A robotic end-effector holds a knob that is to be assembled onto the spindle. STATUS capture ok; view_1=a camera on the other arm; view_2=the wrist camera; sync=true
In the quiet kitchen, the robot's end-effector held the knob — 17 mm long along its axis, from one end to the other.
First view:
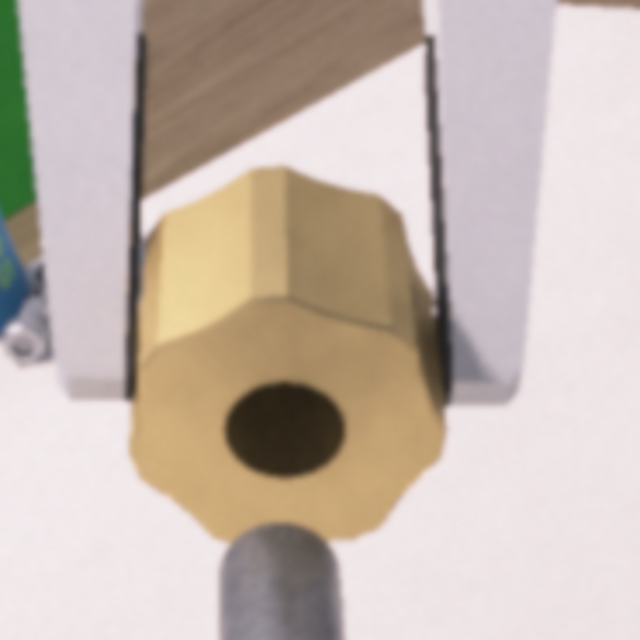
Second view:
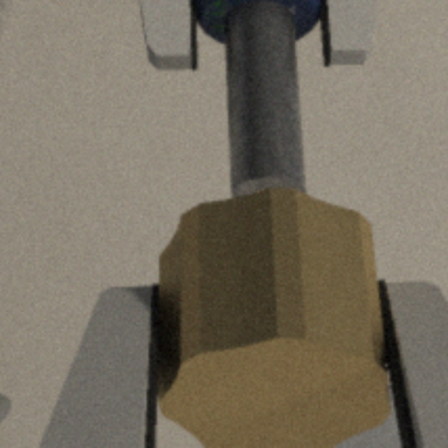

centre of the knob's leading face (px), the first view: (285, 430)
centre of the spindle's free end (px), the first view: (279, 576)
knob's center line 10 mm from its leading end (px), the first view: (283, 346)
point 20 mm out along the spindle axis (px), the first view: (273, 433)
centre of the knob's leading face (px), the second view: (269, 251)
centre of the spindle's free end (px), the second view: (268, 194)
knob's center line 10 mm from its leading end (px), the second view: (273, 335)
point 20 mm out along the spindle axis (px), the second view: (278, 369)
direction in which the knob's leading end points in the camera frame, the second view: [0.01, -0.69, 0.73]
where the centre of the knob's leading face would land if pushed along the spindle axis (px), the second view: (264, 169)
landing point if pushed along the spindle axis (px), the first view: (288, 498)

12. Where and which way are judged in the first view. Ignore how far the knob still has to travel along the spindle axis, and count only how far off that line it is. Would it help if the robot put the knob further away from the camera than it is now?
Yes

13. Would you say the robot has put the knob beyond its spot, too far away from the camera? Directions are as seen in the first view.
No

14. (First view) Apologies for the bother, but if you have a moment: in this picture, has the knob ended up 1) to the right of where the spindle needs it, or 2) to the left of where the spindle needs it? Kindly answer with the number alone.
1

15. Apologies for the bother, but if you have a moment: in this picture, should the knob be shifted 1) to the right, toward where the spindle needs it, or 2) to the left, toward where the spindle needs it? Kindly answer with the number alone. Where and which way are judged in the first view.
2

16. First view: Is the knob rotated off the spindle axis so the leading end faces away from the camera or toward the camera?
away

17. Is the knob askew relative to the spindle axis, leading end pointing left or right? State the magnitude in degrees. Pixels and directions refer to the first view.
1 degree left

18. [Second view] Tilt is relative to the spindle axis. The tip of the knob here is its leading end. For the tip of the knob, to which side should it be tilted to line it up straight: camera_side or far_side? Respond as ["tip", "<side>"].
["tip", "camera_side"]

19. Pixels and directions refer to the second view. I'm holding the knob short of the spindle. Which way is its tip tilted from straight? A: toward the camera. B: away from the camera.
B

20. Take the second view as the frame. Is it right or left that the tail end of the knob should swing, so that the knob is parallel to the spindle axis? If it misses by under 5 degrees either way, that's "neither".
neither
